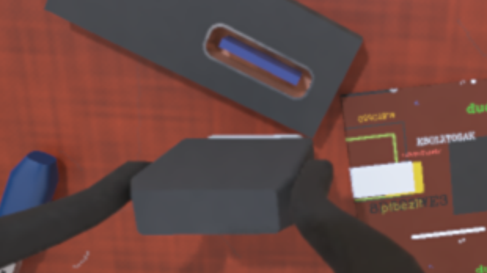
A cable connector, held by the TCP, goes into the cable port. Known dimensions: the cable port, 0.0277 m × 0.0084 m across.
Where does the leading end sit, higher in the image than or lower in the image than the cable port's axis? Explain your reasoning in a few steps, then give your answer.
Leading end at [256, 149], cable port at [259, 62]
Gap along the axis ≈ 2.0 mm
Pushed straight in, it lands at [258, 146]
Its miss has a component of 84.0 px down in the image
Scale that way ≈ 3.68 px/mm
Offset = 84.0 / 3.68 = 22.8 mm
Answer: lower

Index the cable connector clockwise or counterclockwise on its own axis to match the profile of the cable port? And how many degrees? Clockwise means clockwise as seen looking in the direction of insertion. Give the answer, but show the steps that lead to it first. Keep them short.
Across its leading end, its midline runs from [206, 149] to [307, 148]
Matched to the cable port, that would run from [210, 126] to [302, 171]
So it's rolled about 29° counterclockwise
Answer: clockwise, 29°

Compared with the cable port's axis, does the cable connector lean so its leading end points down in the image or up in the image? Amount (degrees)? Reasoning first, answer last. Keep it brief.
Leading end at [256, 149]
30 mm back along its center line: [224, 189]
If it were straight, that would be at [232, 192]
The difference has a component of 3.4 px up in the image
At about 4.24 px/mm, that's 3.4 / 4.24 = 0.8 mm
Its rear end leans asin(0.8 / 30) = 2° that way, so its leading end points down in the image
Answer: down, 2°
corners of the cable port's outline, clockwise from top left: [215, 22], [315, 73], [301, 101], [202, 52]
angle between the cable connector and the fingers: 0°
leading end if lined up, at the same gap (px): [258, 64]
